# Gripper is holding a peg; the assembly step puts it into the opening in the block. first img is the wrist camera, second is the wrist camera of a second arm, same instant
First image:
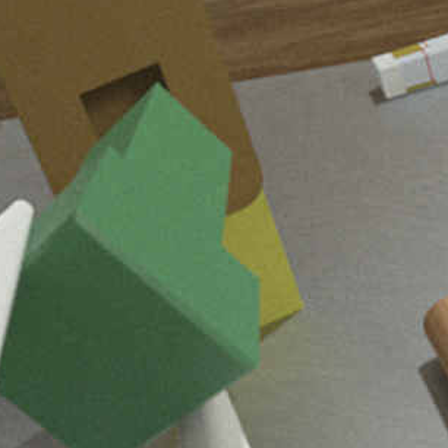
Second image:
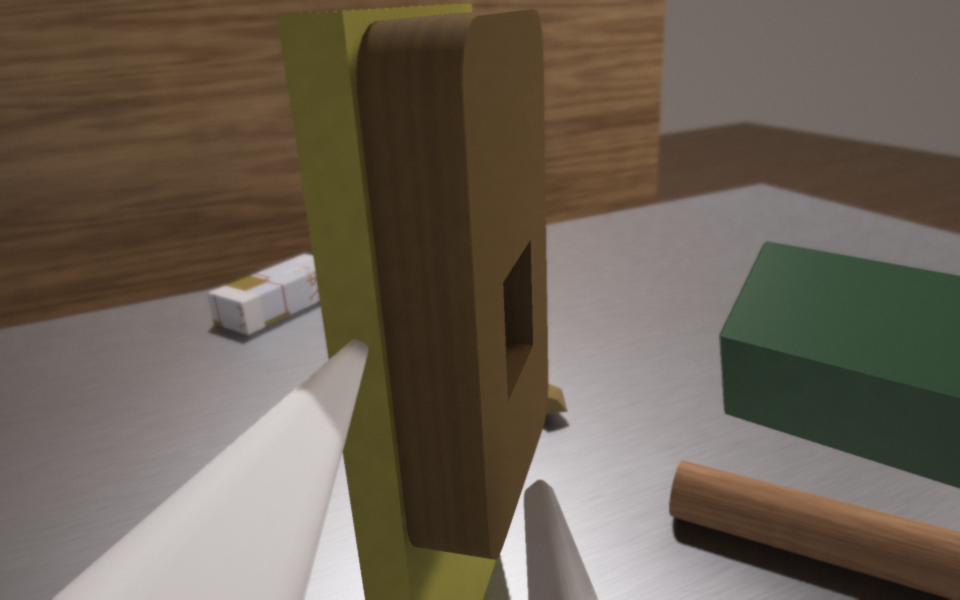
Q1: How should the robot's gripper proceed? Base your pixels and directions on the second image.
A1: Tilt the peg's back end 11° up in the image and 18° farther from the camera, pivoting on its tip. Turn it 27° clockwise, as seen from its back end. Move the peg 1 mm down in the image. Then slide it straight in.
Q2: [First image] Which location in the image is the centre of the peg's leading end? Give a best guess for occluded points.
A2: (160, 149)
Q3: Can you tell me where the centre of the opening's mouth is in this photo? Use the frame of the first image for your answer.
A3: (134, 117)
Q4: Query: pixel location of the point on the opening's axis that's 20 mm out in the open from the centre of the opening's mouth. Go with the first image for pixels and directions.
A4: (144, 130)
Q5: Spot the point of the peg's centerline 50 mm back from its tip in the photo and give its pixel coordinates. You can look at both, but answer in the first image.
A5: (125, 252)
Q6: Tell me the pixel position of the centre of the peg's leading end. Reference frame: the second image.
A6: (743, 328)
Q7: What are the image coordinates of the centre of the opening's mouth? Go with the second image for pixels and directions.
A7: (519, 317)
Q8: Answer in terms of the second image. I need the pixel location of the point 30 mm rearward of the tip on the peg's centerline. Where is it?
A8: (909, 370)
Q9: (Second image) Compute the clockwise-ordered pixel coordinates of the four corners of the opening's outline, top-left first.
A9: (530, 239), (533, 345), (507, 402), (503, 282)
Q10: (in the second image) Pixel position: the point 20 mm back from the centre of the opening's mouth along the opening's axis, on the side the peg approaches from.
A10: (610, 323)
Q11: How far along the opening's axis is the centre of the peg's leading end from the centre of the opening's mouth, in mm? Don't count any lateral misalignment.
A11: 47 mm
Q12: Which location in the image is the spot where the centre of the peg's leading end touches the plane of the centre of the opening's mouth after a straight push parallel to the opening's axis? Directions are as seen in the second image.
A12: (519, 314)
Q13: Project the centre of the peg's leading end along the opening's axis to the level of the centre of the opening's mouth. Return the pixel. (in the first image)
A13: (133, 115)
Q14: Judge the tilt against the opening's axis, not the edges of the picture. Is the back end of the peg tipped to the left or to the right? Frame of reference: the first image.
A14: left
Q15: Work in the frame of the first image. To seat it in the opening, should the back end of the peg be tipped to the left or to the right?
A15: right
